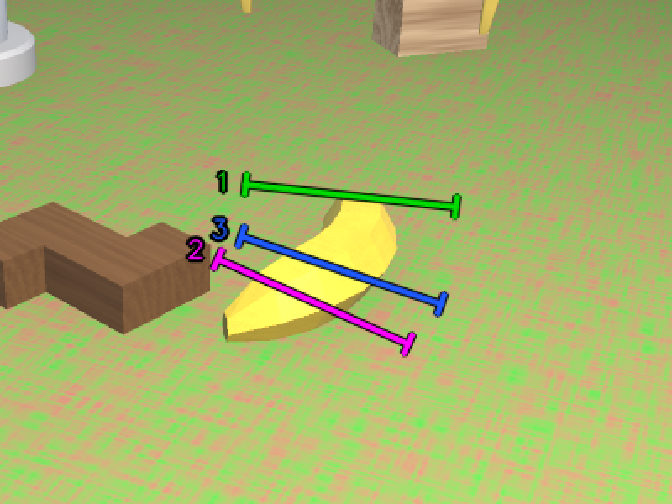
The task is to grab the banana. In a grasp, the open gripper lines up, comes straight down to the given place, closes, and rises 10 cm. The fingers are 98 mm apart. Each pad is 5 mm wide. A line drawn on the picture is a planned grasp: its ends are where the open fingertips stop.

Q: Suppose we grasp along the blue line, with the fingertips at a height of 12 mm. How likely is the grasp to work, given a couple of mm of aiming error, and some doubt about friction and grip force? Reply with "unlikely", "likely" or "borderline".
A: likely
